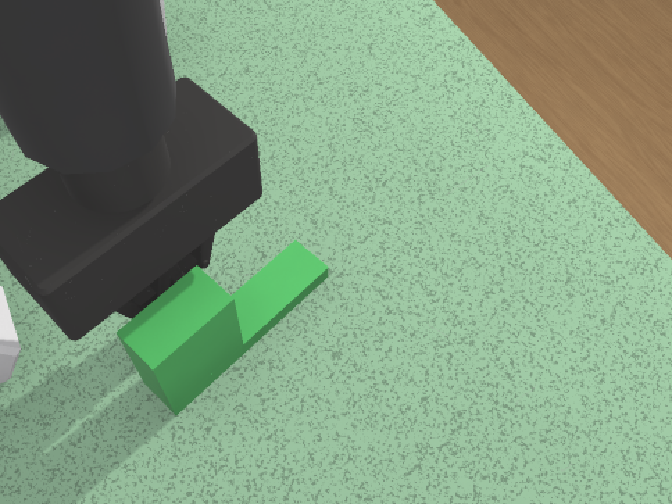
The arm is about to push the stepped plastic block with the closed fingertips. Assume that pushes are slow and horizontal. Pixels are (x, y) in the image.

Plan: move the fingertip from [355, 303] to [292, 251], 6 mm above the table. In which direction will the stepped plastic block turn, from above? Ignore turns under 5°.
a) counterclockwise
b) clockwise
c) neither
a
